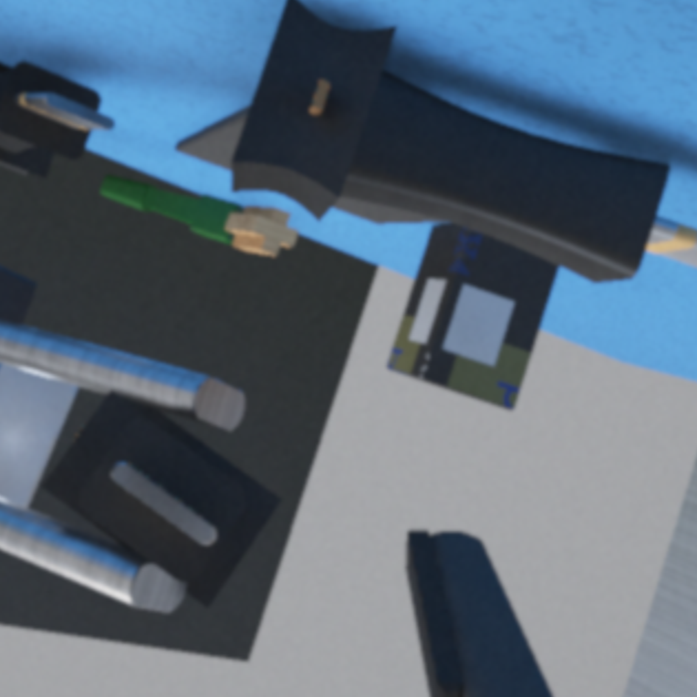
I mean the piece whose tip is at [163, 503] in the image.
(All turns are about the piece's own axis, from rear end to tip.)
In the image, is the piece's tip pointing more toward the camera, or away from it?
toward
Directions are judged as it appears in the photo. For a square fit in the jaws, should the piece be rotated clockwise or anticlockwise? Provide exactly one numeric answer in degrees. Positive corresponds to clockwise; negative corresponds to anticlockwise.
-17
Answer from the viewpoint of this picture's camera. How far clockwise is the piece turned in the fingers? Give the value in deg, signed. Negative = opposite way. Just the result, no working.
+17
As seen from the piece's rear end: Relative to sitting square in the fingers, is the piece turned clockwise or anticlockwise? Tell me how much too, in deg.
17 degrees anticlockwise
